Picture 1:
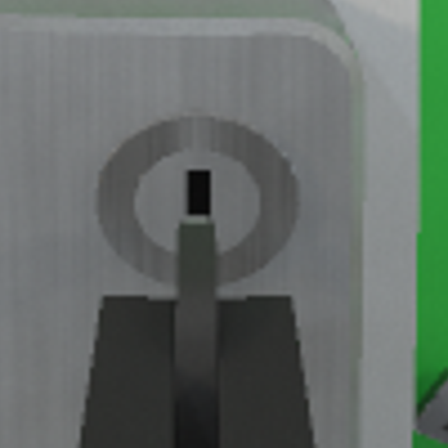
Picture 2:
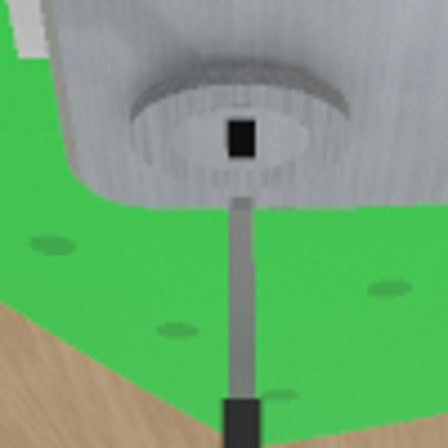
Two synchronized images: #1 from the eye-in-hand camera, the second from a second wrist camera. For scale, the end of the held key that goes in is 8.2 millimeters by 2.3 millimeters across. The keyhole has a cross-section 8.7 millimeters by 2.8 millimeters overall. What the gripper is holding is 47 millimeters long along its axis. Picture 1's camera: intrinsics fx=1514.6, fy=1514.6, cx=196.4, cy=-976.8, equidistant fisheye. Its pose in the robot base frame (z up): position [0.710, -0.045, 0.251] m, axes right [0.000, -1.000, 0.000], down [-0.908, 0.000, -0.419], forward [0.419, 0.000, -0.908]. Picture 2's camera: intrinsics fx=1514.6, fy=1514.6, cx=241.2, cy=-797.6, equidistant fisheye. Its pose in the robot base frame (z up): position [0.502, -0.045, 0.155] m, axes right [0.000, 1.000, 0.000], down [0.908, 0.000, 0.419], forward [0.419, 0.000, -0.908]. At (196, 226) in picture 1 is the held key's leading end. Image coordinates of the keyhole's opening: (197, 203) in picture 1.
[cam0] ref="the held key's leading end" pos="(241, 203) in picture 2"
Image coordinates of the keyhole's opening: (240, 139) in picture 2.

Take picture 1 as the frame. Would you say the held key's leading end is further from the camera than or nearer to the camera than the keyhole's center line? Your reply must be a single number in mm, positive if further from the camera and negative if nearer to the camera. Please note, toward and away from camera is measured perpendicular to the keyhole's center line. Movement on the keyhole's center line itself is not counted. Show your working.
Picture 1: tip at (196, 226), keyhole at (197, 203)
Picture 2: tip at (241, 203), keyhole at (240, 139)
Let g be the gap along the axis, d the offset away from picture 1's camera, and s the offset to the right in picture 1
s ≈ -0.1 mm
In picture 1 it looks 2.7 mm out along the axis: 0.34 g + 0.94 d = 2.7
In picture 2 it looks 6.8 mm out along the axis: 0.87 g - 0.5 d = 6.8
Solving: g = 7.8 mm, d = 0.0 mm
=> 0.0

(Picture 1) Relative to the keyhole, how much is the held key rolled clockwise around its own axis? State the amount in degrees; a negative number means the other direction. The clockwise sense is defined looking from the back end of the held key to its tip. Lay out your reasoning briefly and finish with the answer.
Across its tip, its midline runs from (186, 226) to (207, 226)
Matched to the keyhole, that would run from (186, 226) to (207, 226)
So it's rolled about 0°
=> 0
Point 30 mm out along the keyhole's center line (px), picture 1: (197, 299)
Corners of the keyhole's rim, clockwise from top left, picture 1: (185, 171), (210, 171), (210, 236), (185, 236)
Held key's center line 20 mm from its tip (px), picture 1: (196, 291)
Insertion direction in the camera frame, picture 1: [0.00, 0.42, 0.91]
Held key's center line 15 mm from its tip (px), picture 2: (241, 333)
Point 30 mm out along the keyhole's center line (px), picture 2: (240, 399)
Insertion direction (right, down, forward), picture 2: [0.00, -0.42, 0.91]
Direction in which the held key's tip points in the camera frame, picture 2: [0.00, -0.42, 0.91]
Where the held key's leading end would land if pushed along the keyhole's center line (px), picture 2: (241, 139)
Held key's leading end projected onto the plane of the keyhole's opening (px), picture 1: (196, 204)
